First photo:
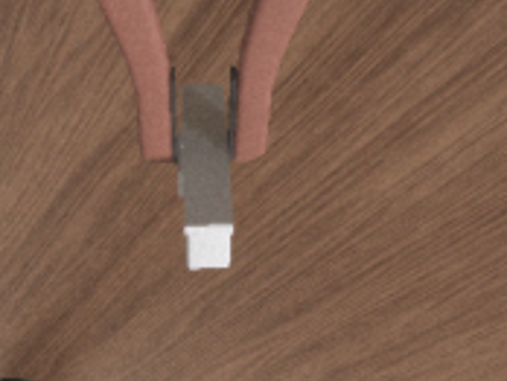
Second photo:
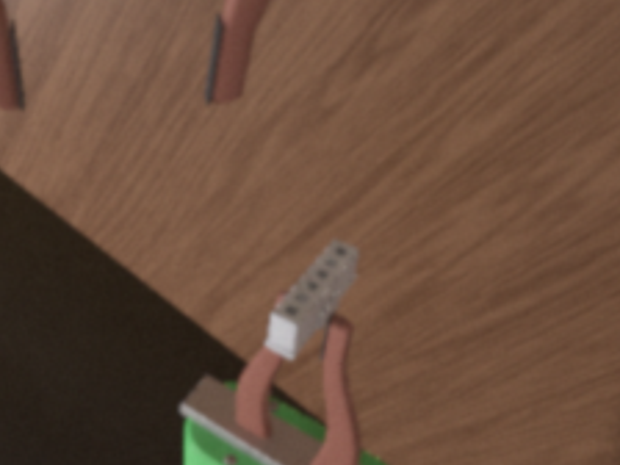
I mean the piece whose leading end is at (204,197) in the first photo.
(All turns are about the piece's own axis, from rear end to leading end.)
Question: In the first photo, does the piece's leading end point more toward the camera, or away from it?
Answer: away
